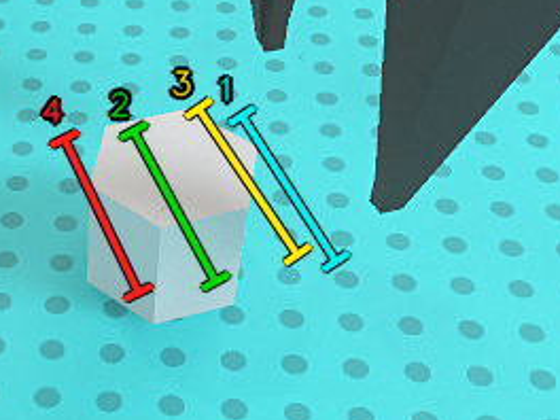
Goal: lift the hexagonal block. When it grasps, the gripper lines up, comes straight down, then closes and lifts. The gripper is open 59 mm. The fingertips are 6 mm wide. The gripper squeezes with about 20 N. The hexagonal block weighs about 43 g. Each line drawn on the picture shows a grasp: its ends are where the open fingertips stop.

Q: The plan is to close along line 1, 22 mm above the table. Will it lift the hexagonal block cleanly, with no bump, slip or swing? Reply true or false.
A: false
